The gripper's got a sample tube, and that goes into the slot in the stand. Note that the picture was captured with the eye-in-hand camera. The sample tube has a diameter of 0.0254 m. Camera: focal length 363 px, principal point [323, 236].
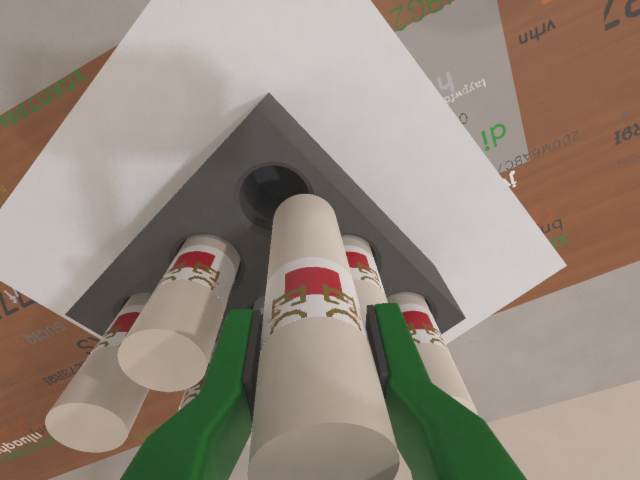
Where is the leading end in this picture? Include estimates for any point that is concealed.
[304, 222]
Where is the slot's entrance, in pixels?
[274, 201]
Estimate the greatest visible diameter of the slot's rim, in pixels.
72 px
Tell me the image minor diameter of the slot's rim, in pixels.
66 px
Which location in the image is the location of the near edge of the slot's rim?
[277, 167]
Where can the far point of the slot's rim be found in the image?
[271, 233]
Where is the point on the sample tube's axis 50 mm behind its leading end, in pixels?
[310, 298]
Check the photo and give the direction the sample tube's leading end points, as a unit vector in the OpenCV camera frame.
[-0.08, -0.46, 0.88]
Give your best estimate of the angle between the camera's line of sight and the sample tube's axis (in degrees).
25°
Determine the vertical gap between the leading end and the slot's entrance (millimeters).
0.6 mm
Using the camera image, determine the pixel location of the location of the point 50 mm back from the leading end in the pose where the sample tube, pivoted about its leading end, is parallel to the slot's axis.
[304, 298]
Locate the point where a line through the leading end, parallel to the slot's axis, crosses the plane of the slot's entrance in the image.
[304, 221]
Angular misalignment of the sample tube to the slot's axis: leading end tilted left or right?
left
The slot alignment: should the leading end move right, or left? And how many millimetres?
left, 12.9 mm
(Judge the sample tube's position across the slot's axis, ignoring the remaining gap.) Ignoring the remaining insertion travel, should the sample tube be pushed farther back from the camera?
No.
